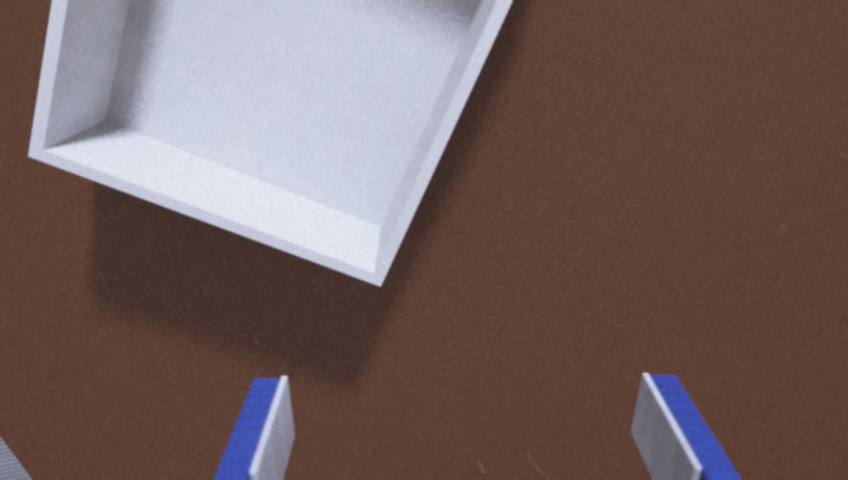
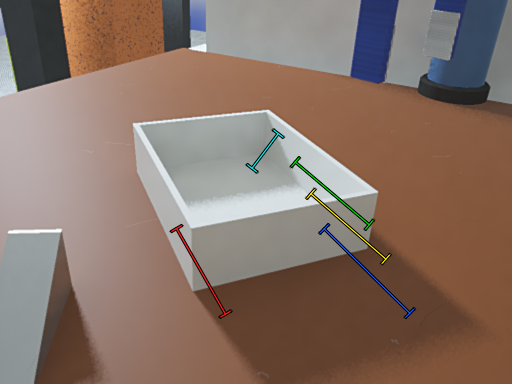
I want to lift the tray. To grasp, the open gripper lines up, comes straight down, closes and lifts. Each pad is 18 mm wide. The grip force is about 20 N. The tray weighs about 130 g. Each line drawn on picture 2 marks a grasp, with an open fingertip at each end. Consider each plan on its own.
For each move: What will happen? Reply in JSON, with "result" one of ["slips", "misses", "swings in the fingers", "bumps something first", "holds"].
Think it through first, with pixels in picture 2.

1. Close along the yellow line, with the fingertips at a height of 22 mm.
Open fingertips: (310, 193) and (385, 259)
Way in: clear.
The fingers overlap it by 20 mm from their tips.
Width at the pads: 3 mm
Once gripped, the pads press on it head-on.
Weight: about 130 g
Center of mass: (238, 188), 87 mm horizontally from the middle of where it's gripped
The pads can hold that.
Answer: {"result": "holds"}

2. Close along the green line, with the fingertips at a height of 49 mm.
Open fingertips: (295, 162) and (369, 224)
Way in: clear.
Between the pads: nothing. They close 6 mm short of it.
Answer: {"result": "misses"}

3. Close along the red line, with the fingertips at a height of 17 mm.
Open fingertips: (176, 228) and (225, 314)
Way in: a finger hits the tray at (177, 191).
Answer: {"result": "bumps something first"}
